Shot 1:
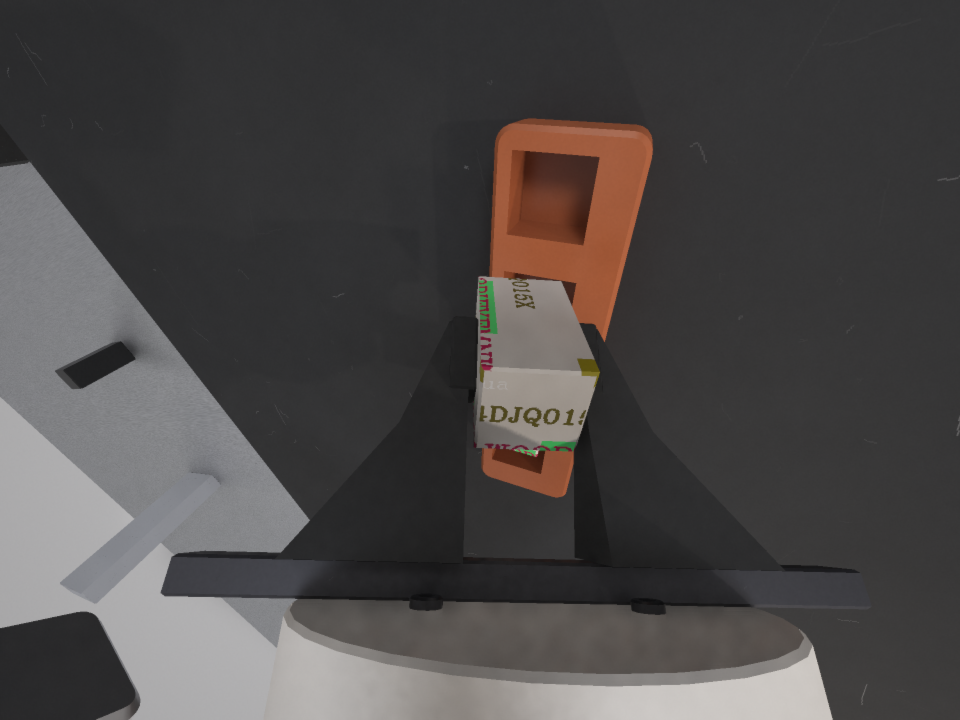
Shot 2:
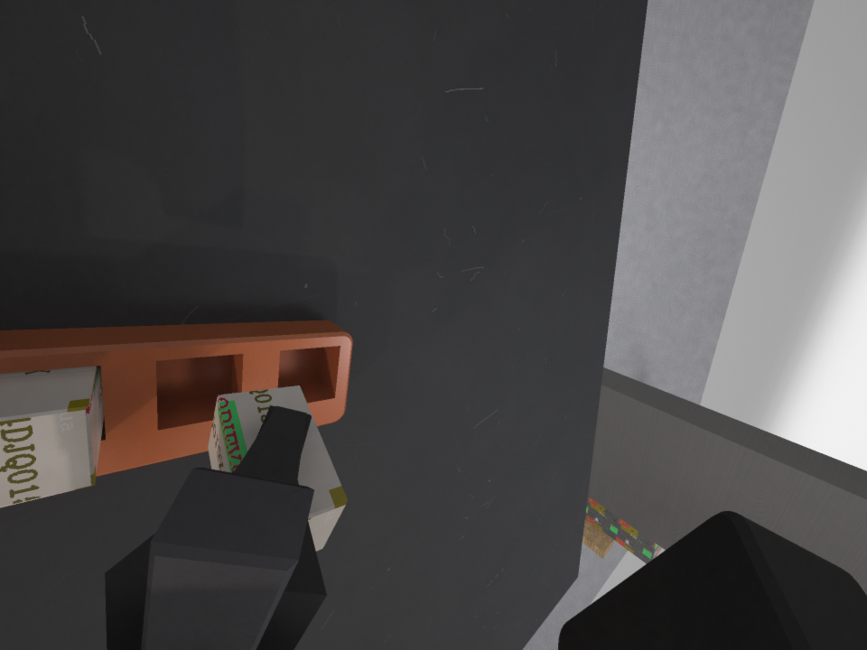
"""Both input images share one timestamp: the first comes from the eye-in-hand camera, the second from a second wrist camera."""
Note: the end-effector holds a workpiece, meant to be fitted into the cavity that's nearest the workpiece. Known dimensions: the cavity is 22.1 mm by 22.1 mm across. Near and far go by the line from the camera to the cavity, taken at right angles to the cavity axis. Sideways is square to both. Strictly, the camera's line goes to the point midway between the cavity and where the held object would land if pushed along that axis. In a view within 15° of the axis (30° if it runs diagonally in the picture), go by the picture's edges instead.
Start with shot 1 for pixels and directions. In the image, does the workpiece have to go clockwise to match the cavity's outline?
No.
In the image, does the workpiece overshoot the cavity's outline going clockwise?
Yes.
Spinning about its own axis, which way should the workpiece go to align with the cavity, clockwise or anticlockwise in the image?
It should go anticlockwise.
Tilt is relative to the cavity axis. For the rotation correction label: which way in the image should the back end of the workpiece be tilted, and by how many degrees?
Left, 19°
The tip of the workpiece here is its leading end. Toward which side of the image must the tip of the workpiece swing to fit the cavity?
Right
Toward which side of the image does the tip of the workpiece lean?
Left
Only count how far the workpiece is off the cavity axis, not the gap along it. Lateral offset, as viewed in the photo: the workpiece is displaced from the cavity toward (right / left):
Left
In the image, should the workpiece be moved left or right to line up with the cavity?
Right
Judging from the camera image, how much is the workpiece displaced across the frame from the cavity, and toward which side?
5 mm toward the left
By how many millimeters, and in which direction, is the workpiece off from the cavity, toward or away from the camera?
9 mm toward the camera
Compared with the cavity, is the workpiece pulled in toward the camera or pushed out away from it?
Pulled in
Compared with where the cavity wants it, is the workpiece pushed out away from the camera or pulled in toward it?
Pulled in
